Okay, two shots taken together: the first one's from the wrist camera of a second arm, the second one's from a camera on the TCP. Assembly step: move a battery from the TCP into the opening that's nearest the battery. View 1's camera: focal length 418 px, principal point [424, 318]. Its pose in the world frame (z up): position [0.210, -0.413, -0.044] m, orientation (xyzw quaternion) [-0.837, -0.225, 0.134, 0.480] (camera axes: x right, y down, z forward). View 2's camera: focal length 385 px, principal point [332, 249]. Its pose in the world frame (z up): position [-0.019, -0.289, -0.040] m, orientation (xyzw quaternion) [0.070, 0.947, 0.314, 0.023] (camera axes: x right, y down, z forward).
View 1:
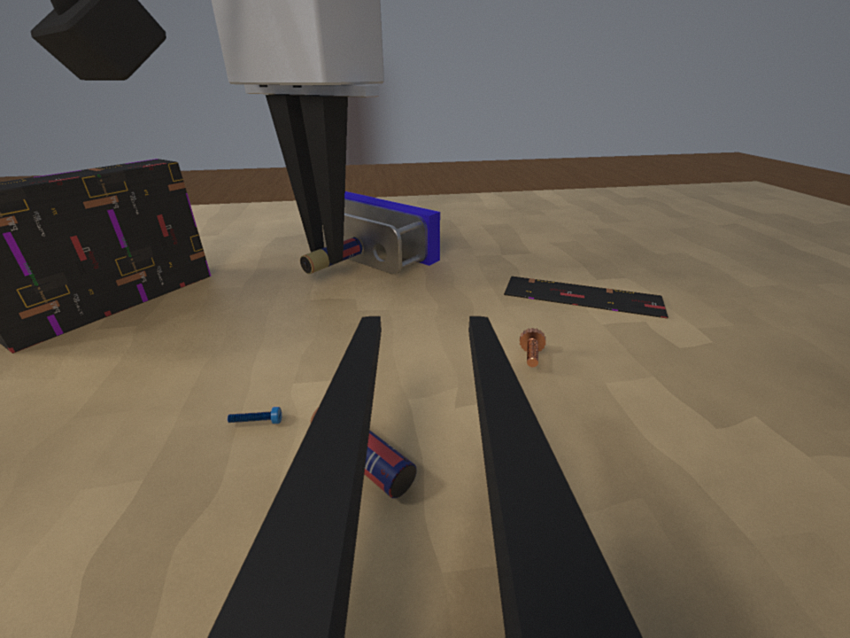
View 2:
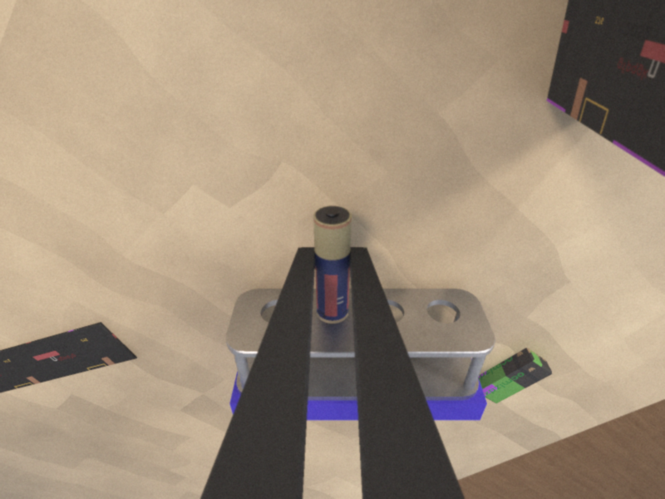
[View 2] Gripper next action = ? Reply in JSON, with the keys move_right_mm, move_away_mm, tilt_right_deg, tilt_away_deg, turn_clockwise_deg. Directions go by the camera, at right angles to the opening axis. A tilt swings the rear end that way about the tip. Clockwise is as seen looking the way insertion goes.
{"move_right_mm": 0.0, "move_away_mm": 0.0, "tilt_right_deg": 0, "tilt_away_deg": 0, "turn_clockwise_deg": 0}
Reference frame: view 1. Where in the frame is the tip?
[356, 245]
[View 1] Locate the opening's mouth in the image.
[357, 245]
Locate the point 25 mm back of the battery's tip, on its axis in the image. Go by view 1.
[332, 254]
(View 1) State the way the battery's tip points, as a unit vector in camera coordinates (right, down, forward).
[0.63, -0.40, 0.67]
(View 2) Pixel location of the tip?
[332, 309]
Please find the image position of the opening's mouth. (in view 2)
[332, 311]
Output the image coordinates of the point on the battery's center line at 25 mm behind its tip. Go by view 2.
[332, 266]
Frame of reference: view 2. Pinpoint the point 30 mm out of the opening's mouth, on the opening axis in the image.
[332, 258]
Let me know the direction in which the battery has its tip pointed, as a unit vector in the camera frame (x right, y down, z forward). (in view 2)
[0.00, 0.80, 0.60]
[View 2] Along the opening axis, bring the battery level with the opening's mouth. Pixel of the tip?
[332, 311]
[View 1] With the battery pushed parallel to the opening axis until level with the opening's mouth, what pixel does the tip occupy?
[357, 245]
